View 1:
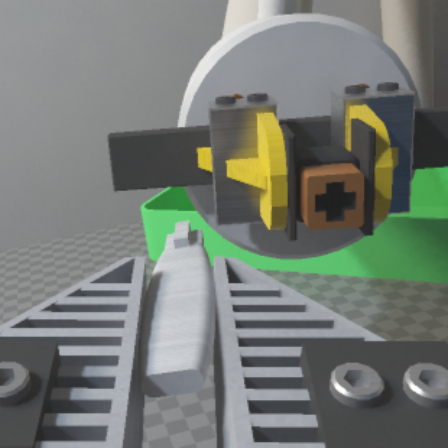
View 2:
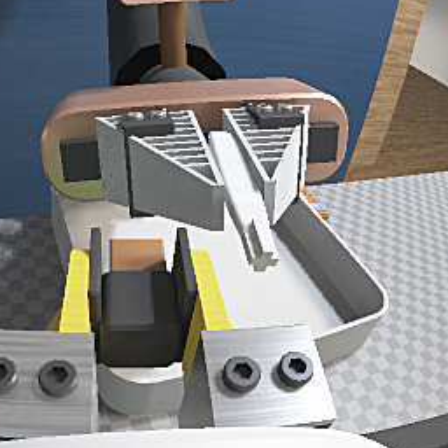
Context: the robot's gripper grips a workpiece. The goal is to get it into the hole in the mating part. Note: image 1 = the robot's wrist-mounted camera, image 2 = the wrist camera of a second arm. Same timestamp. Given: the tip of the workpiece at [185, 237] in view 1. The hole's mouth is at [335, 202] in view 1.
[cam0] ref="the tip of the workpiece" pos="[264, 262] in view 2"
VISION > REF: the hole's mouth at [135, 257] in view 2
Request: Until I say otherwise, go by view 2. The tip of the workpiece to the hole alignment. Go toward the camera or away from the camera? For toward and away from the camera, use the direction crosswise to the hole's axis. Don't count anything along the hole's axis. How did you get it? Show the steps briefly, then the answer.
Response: View 2: tip at [264, 262], hole at [135, 257]
View 1: tip at [185, 237], hole at [335, 202]
Let g be the gap along the axis, d the offset away from view 2's camera, and s the offset to the right in view 2
s ≈ 28.7 mm
In view 2 it looks -3.1 mm out along the axis: 0.72 g - 0.68 d + 0.14 s = -3.1
In view 1 it looks -12.0 mm out along the axis: 0.32 g + 0.61 d - 0.72 s = -12.0
Solving: g = 2.4 mm, d = 13.0 mm
So: Toward
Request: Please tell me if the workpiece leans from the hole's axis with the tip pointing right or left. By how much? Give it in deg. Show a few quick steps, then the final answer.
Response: Tip at [264, 262]
50 mm back along its center line: [225, 149]
If it were straight, that would be at [224, 149]
The difference has a component of 0.5 px right
At about 3.05 px/mm, that's 0.5 / 3.05 = 0.2 mm
Its back end leans asin(0.2 / 50) = 0° that way
So: 0°
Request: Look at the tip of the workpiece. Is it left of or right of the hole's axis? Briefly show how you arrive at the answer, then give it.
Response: Tip at [264, 262], hole at [135, 257]
Gap along the axis ≈ 2.4 mm
Pushed straight in, it lands at [266, 269]
Its miss has a component of 126.9 px right
Scale that way ≈ 4.42 px/mm
Offset = 126.9 / 4.42 = 28.7 mm
So: Right
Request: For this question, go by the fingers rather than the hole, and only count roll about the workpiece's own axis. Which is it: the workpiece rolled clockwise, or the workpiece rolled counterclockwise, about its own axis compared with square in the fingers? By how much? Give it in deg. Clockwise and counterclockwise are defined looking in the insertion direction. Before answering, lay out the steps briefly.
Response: Across its tip, its midline runs from [250, 261] to [278, 262]
Square in the fingers, that would run from [249, 263] to [278, 260]
So it's rolled about 10° counterclockwise
So: Counterclockwise, 10°
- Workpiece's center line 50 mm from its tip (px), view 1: [175, 350]
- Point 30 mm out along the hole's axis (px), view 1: [370, 249]
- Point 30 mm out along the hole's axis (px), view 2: [131, 177]
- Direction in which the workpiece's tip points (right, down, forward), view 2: [0.00, 0.63, -0.78]
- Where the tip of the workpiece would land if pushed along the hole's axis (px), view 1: [185, 234]
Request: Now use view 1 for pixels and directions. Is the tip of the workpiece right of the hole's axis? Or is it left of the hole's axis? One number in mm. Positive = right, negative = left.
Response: -31.4
